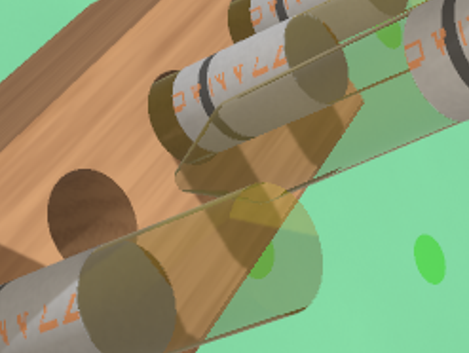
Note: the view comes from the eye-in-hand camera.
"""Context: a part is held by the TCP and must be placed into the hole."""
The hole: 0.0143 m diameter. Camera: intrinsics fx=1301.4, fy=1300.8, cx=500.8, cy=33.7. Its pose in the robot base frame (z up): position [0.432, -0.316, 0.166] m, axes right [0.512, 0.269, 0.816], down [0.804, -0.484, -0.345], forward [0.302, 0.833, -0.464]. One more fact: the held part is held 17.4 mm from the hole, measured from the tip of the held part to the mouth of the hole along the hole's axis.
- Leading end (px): [184, 179]
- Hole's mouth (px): [93, 222]
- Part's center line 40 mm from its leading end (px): [435, 66]
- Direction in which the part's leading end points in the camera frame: [-0.78, 0.35, 0.52]
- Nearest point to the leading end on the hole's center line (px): [190, 182]
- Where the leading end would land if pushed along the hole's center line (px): [88, 219]
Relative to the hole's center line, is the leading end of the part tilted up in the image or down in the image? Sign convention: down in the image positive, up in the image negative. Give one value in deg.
+1
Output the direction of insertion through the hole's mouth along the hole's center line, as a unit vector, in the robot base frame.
[0.00, 0.00, -1.00]
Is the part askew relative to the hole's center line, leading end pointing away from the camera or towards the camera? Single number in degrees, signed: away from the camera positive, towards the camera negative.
+3
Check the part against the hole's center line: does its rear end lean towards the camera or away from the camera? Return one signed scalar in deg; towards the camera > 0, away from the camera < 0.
+3
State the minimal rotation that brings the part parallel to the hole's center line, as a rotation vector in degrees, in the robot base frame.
[-3, 2, 0]
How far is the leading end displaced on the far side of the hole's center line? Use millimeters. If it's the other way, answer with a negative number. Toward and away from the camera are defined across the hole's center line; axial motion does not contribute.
-0.7
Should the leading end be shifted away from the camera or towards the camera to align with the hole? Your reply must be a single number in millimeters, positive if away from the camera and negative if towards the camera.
+0.7
